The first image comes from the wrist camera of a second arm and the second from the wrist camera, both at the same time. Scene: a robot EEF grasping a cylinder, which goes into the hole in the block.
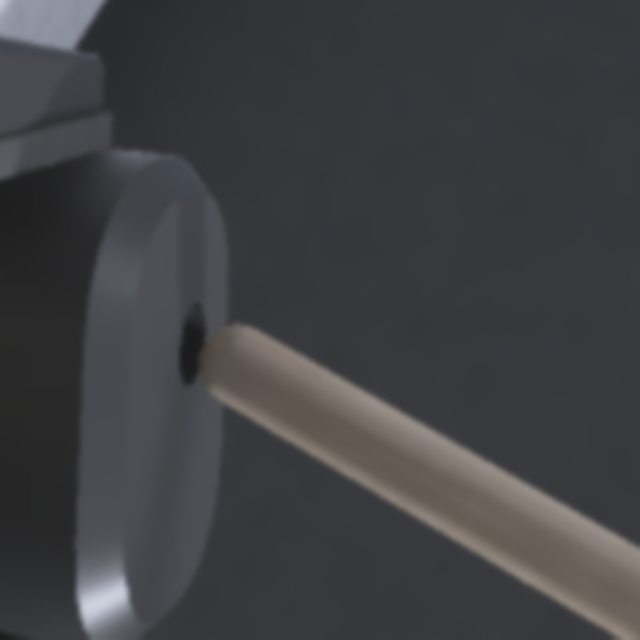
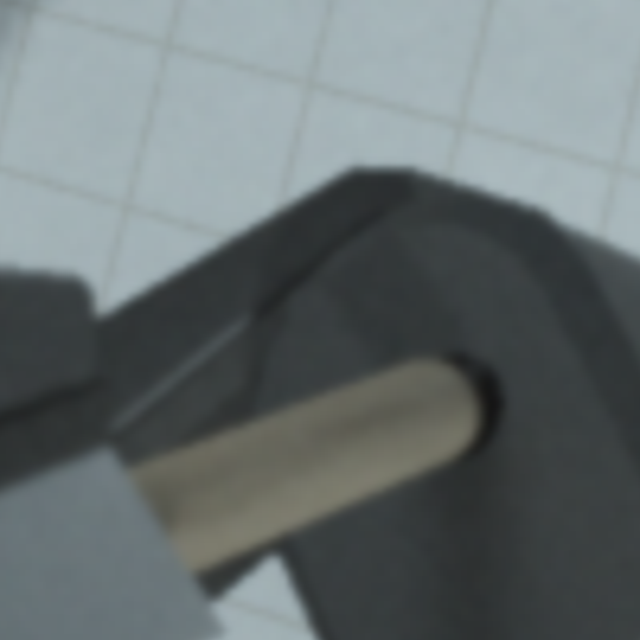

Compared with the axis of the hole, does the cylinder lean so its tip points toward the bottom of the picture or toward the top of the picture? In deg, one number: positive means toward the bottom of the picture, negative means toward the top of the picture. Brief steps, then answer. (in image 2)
Tip at [447, 403]
30 mm back along its center line: [106, 543]
If it were straight, that would be at [34, 257]
The difference has a component of 243.4 px toward the bottom of the picture
At about 27.74 px/mm, that's 243.4 / 27.74 = 8.8 mm
Its rear end leans asin(8.8 / 30) = 17° that way, so its tip points toward the top of the picture
So: -17
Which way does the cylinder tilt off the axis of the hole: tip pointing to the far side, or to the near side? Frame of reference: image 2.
far side
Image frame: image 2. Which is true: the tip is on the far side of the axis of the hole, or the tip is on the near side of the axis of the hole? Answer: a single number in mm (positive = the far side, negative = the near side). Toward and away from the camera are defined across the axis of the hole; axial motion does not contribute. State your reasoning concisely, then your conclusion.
Image 2: tip at [447, 403], hole at [457, 407]
Image 1: tip at [206, 346], hole at [192, 344]
Let g be the gap along the axis, d the offset away from image 2's camera, and s the offset downward in image 2
s ≈ 0.0 mm
In image 2 it looks 0.5 mm out along the axis: 0.54 g + 0.84 d = 0.5
In image 1 it looks 0.8 mm out along the axis: 0.95 g - 0.26 d - 0.18 s = 0.8
Solving: g = 0.9 mm, d = 0.0 mm
So: 0.0
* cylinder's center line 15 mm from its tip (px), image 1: [436, 480]
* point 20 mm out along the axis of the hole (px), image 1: [538, 392]
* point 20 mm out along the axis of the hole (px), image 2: [199, 315]
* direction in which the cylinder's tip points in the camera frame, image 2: [0.47, 0.03, 0.88]
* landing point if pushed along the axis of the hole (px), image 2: [457, 406]
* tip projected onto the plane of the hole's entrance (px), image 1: [192, 344]
